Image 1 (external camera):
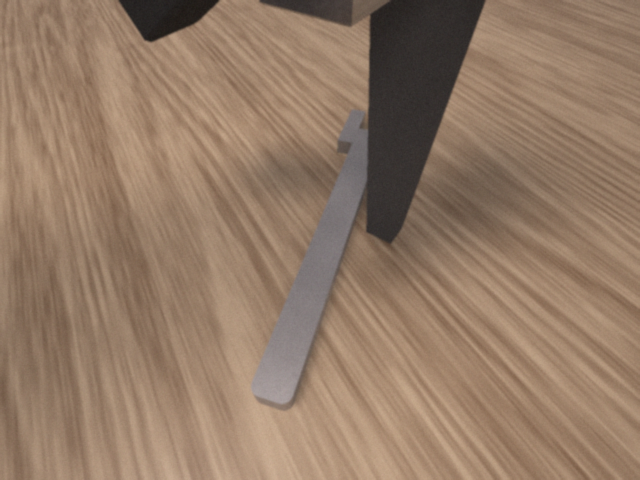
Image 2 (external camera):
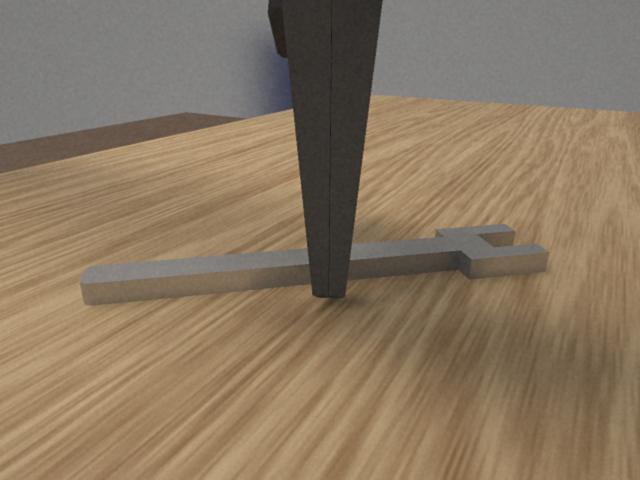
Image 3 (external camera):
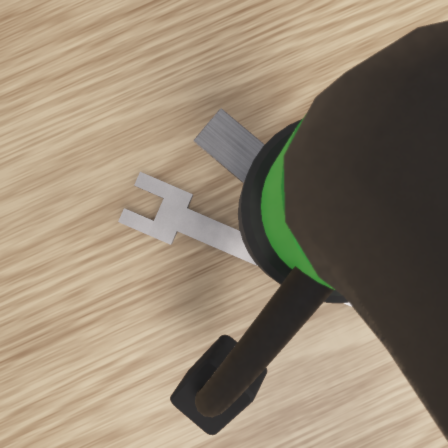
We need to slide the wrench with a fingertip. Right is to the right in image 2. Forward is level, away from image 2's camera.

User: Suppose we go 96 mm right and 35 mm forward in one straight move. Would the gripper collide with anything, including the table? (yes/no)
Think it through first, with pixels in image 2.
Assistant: Path of the gripper's tip: [329, 291] to [536, 255]
Height above the table: 5 mm to 5 mm
After 58 mm, a finger hits the wrench at [466, 253].
Answer: yes
